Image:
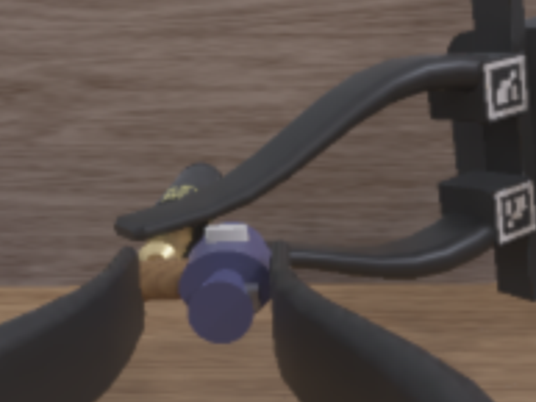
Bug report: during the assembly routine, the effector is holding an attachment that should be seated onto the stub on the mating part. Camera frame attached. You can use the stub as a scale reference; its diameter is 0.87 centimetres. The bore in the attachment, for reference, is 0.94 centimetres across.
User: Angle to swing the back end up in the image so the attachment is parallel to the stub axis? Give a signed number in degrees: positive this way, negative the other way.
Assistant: 1
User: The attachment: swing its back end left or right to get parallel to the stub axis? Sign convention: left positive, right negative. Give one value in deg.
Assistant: 0
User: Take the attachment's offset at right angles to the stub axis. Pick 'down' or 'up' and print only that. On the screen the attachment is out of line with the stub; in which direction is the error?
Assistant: up
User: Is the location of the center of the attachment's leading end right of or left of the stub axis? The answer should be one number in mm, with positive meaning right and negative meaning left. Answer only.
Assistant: 17
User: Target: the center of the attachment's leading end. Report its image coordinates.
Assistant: (233, 255)
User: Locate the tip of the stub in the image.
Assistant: (156, 263)
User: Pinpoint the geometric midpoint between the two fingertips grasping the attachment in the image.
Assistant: (207, 285)
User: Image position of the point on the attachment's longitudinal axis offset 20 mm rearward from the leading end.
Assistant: (227, 280)
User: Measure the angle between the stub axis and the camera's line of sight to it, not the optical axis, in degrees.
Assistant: 16
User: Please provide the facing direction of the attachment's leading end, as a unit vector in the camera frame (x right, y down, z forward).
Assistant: [-0.08, -0.27, 0.96]
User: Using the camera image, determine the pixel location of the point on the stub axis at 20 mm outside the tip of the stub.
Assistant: (142, 287)
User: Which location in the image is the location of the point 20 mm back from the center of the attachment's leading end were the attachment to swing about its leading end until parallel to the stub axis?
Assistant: (228, 278)
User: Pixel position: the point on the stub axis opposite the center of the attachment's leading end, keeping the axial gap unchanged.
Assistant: (155, 265)
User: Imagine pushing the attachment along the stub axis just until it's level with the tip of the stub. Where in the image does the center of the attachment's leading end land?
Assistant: (233, 253)
